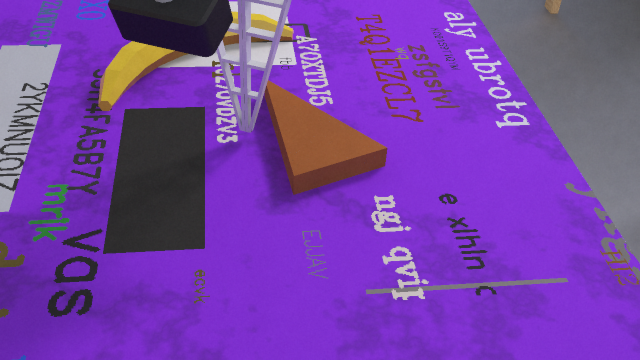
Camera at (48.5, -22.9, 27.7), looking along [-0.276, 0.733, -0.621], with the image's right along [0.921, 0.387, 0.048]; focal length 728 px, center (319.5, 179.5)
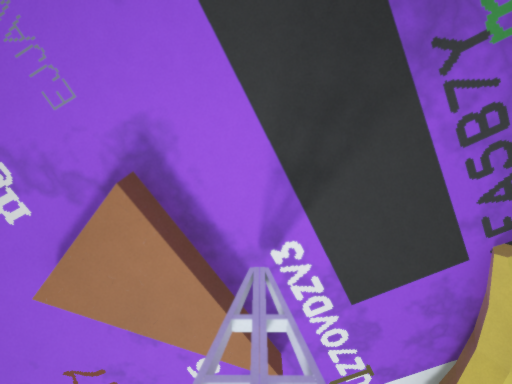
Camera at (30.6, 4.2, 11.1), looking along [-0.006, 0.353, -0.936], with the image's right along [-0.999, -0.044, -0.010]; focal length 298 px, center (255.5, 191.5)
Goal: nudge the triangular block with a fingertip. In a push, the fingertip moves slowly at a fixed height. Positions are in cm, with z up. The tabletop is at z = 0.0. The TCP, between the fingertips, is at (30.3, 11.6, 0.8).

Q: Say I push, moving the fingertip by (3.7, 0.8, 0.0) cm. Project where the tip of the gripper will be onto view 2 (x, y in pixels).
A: (169, 283)

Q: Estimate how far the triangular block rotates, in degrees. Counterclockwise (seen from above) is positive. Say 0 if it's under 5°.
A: 0
